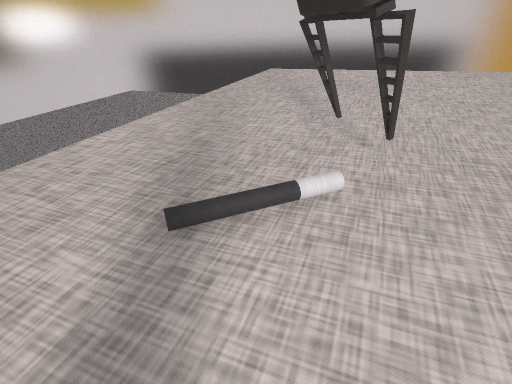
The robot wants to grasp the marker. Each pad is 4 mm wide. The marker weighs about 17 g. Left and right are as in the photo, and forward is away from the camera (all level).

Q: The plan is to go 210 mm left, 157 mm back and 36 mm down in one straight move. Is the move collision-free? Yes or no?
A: No
